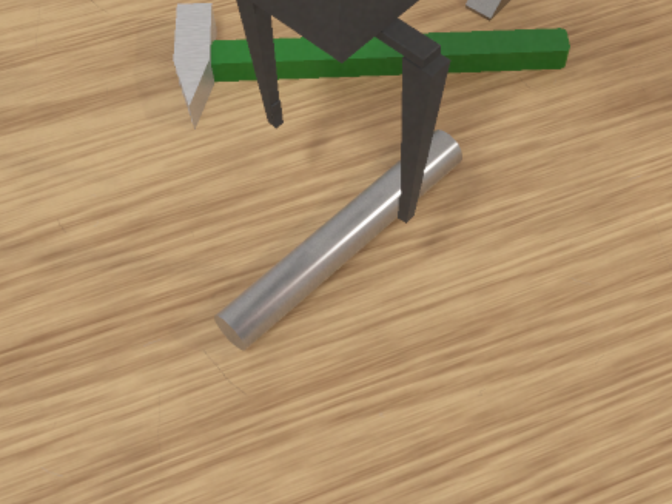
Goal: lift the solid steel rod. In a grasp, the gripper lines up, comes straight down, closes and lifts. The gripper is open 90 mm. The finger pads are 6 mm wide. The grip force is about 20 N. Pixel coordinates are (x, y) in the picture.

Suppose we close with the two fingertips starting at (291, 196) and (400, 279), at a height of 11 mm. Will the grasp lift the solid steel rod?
Yes
